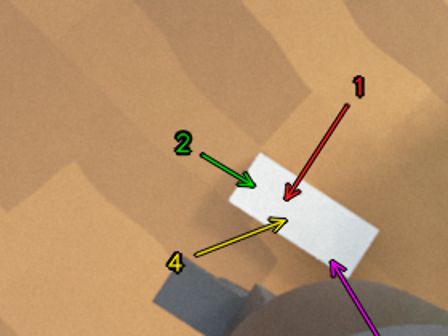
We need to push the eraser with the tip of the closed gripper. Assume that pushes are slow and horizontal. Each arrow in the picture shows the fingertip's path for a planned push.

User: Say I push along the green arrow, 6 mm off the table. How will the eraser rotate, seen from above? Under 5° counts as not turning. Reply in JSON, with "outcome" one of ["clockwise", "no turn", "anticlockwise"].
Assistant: {"outcome": "no turn"}
